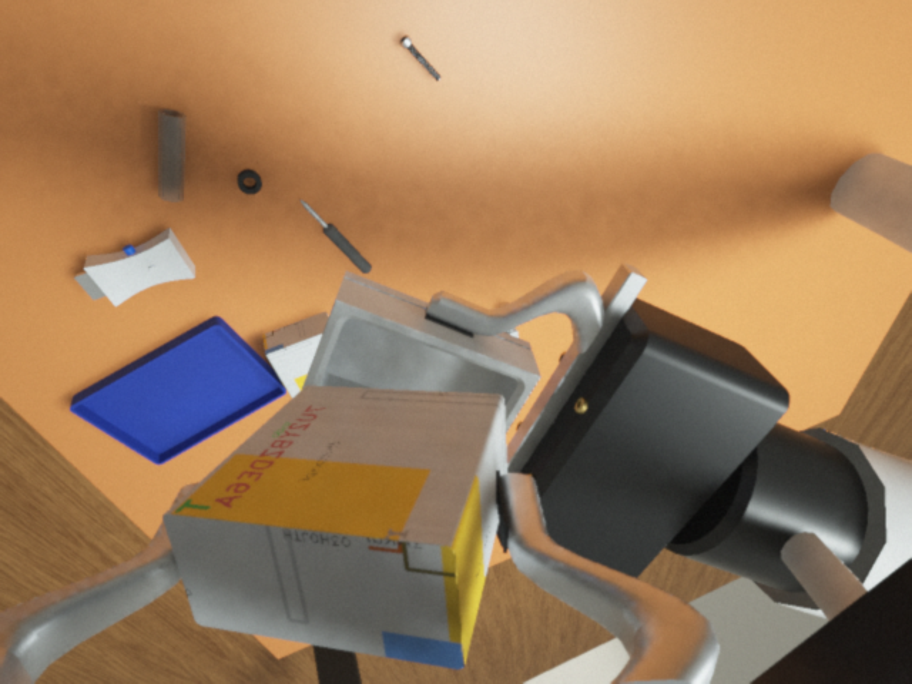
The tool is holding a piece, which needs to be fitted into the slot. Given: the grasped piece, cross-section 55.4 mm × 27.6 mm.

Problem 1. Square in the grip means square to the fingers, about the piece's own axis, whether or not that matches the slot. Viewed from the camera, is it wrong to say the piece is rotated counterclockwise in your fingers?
No
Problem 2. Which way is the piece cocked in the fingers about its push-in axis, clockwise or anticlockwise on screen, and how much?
anticlockwise, 3.7°
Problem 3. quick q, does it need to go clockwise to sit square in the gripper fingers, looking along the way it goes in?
yes
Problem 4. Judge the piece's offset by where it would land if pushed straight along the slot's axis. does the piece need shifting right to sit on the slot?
yes
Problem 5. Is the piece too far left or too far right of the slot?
left
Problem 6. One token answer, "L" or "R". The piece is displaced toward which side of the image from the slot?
L
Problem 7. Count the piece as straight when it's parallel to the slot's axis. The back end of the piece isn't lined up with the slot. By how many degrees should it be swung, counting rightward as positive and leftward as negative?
+16.1°
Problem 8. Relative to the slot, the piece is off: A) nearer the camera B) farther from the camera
A
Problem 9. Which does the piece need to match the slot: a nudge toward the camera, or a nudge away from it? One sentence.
It needs a nudge away from the camera.
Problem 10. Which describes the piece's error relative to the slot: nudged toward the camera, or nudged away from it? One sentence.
It's nudged toward the camera.
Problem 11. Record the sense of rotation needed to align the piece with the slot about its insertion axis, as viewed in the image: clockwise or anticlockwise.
clockwise
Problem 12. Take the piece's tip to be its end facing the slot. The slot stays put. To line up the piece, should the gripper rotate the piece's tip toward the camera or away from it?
Rotate the tip 5.8° toward the camera.
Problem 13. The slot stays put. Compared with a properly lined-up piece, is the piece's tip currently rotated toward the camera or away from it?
The tip is rotated 5.8° away from the camera.
